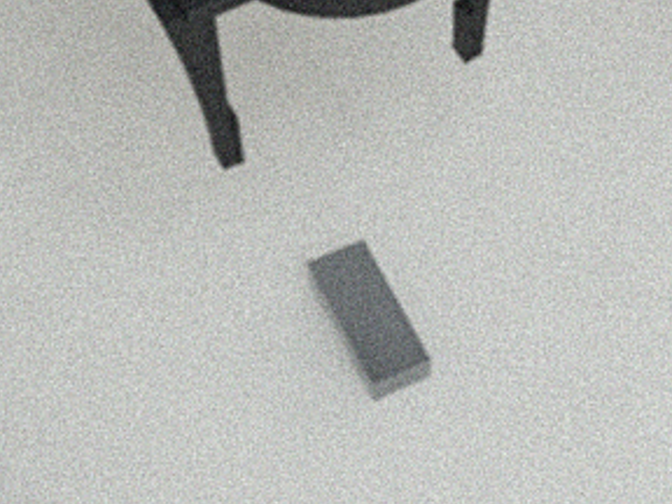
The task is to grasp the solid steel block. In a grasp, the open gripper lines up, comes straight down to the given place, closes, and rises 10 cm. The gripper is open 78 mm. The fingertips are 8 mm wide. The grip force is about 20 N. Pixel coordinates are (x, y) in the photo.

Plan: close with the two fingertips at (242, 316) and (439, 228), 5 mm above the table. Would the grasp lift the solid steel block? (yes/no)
yes
